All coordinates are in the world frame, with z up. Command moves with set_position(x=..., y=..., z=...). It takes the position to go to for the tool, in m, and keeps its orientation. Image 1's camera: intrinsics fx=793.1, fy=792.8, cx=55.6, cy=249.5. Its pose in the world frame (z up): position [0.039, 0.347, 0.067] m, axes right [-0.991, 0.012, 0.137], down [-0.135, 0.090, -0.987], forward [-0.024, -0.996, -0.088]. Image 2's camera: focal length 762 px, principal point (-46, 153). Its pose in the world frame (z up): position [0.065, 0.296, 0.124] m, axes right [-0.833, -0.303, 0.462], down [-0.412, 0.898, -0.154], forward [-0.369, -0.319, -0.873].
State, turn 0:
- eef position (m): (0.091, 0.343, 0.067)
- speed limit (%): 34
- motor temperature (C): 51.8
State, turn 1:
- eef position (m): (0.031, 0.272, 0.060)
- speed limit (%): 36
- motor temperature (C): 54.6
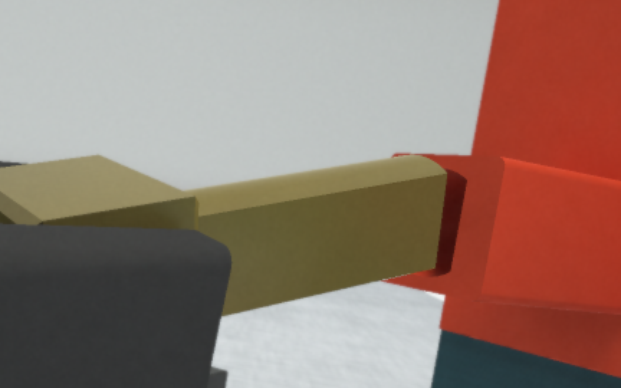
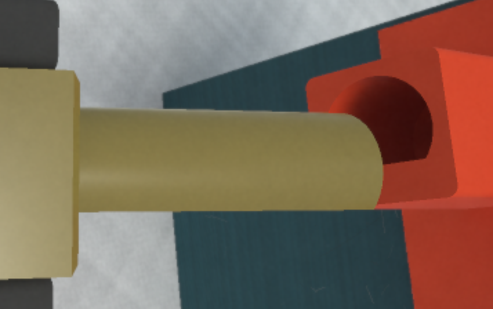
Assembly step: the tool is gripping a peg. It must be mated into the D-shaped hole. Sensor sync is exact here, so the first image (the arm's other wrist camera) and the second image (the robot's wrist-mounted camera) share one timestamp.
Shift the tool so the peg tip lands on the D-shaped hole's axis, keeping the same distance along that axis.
set_position(x=0.033, y=0.267, z=0.059)
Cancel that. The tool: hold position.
set_position(x=0.031, y=0.272, z=0.060)
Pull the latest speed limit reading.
36%
